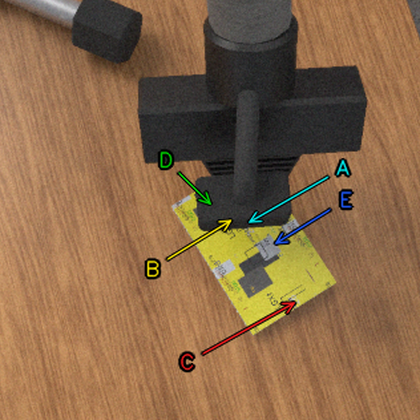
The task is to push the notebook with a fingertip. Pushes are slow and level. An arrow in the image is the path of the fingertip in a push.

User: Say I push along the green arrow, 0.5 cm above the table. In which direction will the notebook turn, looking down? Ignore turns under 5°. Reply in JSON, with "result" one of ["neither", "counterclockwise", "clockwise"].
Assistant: {"result": "neither"}
